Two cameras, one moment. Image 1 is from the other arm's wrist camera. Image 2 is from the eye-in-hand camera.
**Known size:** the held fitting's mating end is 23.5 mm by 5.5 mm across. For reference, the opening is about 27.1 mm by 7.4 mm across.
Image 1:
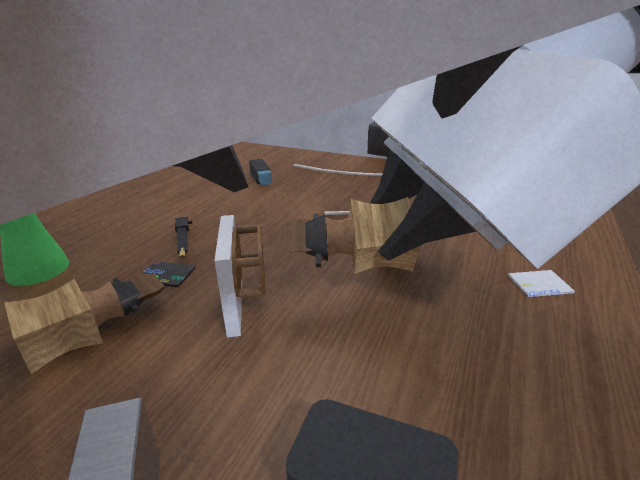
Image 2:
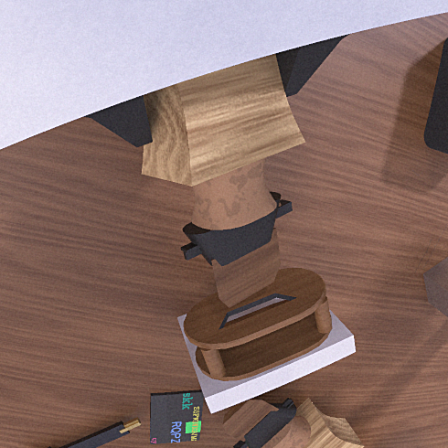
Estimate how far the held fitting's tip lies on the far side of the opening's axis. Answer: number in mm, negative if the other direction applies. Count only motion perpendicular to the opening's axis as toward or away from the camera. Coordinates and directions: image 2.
-8
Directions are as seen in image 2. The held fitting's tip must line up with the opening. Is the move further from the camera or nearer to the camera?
further
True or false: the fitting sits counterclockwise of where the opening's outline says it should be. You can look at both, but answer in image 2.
True.
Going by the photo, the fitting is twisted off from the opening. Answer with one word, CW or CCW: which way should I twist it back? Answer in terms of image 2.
CW
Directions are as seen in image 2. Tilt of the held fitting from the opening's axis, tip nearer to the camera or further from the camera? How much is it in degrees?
0.7° nearer
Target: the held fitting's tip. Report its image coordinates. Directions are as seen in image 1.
[281, 238]
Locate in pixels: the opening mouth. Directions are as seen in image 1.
[262, 253]
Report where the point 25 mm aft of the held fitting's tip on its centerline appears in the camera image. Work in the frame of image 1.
[324, 237]
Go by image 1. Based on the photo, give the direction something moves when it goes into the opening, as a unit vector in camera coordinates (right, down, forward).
[-0.99, 0.08, -0.13]
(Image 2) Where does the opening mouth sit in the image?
[254, 308]
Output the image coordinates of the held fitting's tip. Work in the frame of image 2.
[247, 292]
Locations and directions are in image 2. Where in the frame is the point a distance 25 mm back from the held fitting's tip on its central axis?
[234, 214]
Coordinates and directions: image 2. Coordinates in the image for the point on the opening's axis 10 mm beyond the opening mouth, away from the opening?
[247, 282]
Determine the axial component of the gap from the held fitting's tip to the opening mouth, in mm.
11
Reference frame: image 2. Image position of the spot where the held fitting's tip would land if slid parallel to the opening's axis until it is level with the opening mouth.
[256, 322]
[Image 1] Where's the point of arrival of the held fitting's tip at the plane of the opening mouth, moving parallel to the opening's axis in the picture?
[261, 240]
